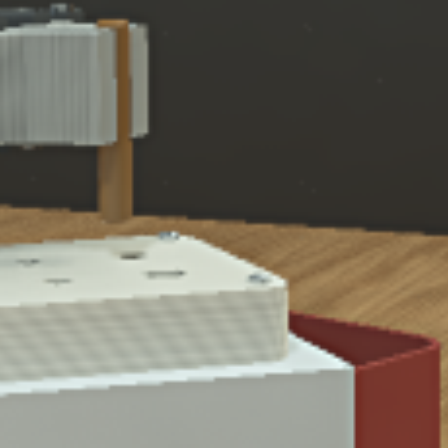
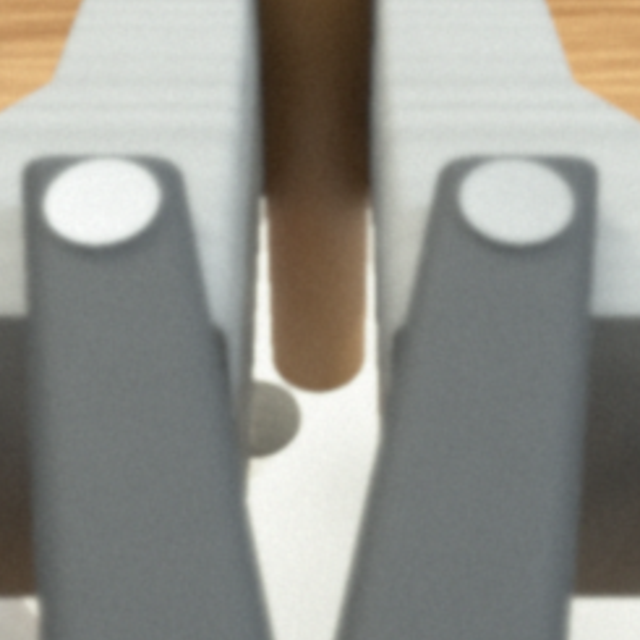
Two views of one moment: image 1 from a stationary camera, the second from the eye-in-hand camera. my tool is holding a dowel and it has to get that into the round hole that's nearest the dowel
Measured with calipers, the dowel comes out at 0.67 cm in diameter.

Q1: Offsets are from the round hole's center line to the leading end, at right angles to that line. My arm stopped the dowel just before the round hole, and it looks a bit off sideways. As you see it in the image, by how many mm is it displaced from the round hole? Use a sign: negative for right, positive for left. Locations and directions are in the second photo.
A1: -4.6 mm
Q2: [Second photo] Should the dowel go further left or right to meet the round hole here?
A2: left
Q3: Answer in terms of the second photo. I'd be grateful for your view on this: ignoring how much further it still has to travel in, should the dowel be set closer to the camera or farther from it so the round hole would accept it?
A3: farther
